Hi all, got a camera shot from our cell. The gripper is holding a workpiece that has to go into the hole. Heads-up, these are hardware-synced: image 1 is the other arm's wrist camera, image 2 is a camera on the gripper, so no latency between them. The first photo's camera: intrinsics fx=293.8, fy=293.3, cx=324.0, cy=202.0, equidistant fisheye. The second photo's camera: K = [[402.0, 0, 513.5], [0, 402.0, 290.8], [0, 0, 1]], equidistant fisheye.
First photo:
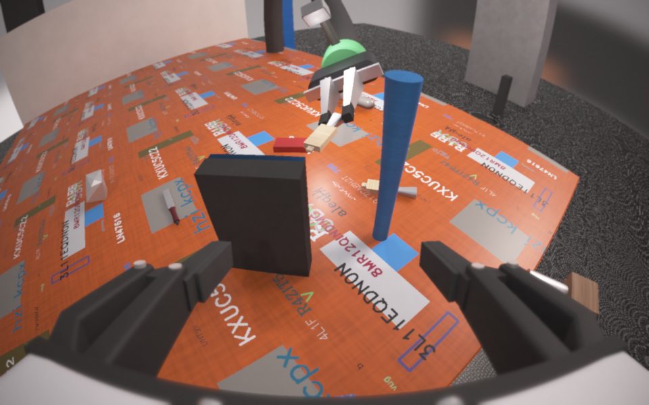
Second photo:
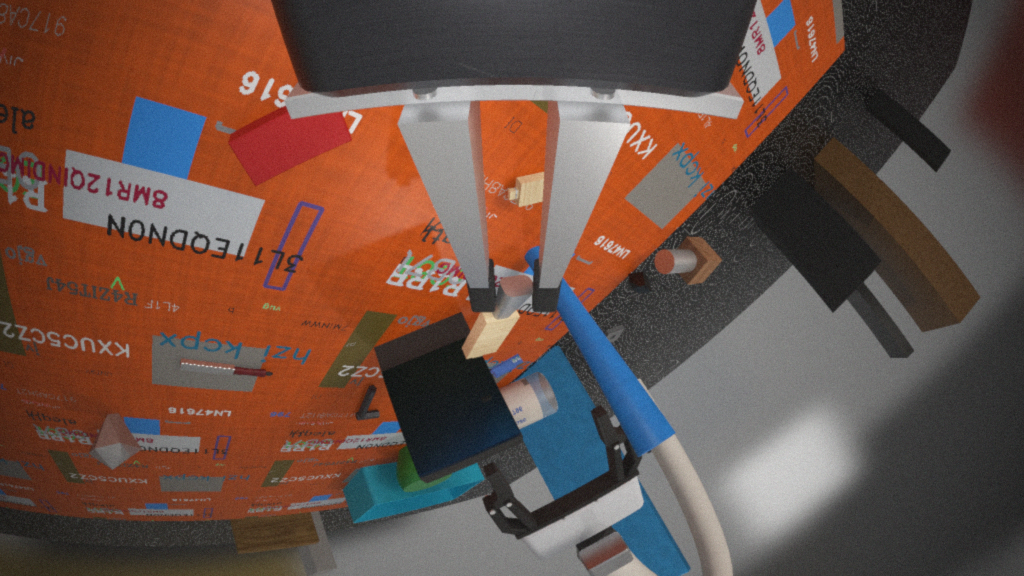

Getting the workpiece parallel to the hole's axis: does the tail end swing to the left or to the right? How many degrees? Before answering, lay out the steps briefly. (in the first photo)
Leading end at (308, 151)
50 mm back along its center line: (335, 121)
If it were straight, that would be at (316, 123)
The difference has a component of 16.5 px to the right
At about 1.04 px/mm, that's 16.5 / 1.04 = 15.9 mm
Its tail end leans asin(15.9 / 50) = 19° that way, so its leading end points to the left
Answer: 19° left

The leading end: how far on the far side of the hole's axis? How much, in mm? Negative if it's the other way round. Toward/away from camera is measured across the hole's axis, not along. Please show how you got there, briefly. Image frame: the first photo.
The first photo: leading end at (308, 151), hole at (294, 190)
The second photo: leading end at (476, 354), hole at (486, 398)
Let g be the gap along the axis, d the offset away from the first photo's camera, and s the offset to the right in the first photo
s ≈ 1.9 mm
In the first photo it looks 34.8 mm out along the axis: 0.67 g - 0.74 d + 0.01 s = 34.8
In the second photo it looks 22.0 mm out along the axis: 0.34 g + 0.84 d + 0.42 s = 22.0
Solving: g = 55.1 mm, d = 2.9 mm
Answer: 2.9

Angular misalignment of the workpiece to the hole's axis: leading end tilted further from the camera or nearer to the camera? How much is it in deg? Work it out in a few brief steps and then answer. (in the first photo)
Leading end at (308, 151)
50 mm back along its center line: (335, 121)
If it were straight, that would be at (316, 123)
The difference has a component of 9.4 px nearer to the camera
At about 0.91 px/mm, that's 9.4 / 0.91 = 10.3 mm
Its tail end leans asin(10.3 / 50) = 12° that way, so its leading end points further from the camera
Answer: 12° further

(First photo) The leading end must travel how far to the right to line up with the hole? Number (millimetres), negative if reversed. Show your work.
Leading end at (308, 151), hole at (294, 190)
Gap along the axis ≈ 55.0 mm
Pushed straight in, it lands at (296, 193)
Its miss has a component of 2.8 px to the right
Scale that way ≈ 1.45 px/mm
Offset = 2.8 / 1.45 = 1.9 mm
Answer: -1.9

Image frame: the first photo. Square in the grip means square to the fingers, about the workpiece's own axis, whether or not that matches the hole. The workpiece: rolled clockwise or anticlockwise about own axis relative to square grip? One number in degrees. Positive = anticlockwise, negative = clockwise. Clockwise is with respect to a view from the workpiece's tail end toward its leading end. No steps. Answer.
25

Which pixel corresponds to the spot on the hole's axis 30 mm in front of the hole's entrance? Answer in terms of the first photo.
(302, 164)

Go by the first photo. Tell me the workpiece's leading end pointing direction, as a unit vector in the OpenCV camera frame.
[-0.47, 0.68, -0.57]

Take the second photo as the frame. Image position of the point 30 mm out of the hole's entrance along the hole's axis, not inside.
(481, 380)

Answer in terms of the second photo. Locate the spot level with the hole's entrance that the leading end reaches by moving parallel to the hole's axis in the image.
(485, 393)
